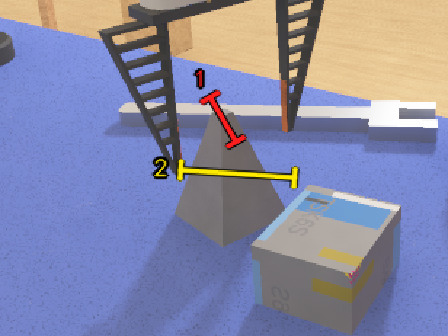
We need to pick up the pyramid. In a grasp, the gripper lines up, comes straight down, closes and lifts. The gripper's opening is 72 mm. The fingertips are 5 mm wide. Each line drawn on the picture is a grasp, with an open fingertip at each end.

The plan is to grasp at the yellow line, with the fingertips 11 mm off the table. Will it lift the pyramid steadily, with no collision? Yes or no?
No
